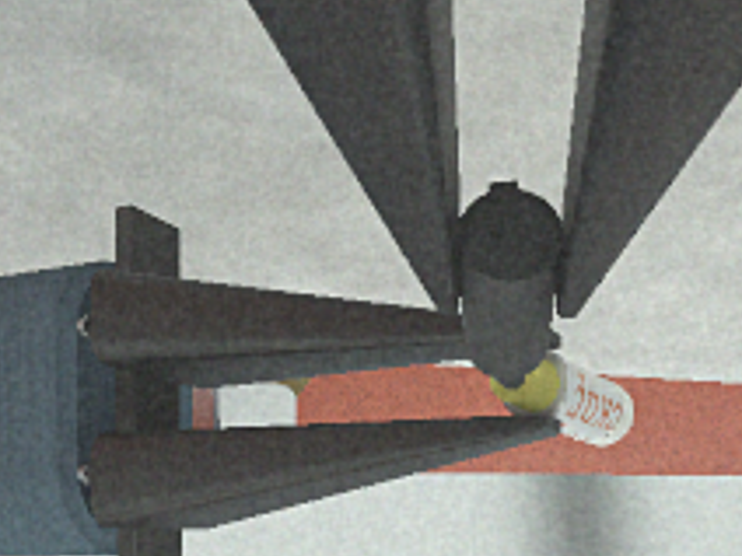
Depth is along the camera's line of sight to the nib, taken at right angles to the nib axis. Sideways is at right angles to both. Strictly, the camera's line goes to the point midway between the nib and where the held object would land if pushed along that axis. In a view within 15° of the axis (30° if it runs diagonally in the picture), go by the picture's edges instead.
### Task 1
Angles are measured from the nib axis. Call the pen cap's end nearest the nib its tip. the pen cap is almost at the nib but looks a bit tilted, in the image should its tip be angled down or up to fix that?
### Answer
its tip should be angled up.

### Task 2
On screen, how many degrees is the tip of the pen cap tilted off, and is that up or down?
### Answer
25°, down

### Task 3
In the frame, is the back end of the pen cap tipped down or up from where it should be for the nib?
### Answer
up

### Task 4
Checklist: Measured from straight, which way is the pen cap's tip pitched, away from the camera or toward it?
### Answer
The tip is pitched 16° away from the camera.

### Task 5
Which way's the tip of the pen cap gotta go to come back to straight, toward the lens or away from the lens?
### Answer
Toward

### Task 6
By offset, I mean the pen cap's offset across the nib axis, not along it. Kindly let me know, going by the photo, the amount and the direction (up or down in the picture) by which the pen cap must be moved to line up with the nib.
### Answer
Down, 5.4 mm

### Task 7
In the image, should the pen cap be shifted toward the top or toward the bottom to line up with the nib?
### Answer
Toward the bottom

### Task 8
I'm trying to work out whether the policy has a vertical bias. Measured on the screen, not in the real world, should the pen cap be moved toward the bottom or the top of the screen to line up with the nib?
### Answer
Bottom

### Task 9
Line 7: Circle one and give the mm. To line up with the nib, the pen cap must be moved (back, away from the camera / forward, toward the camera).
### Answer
Back, away from the camera, 6.3 mm
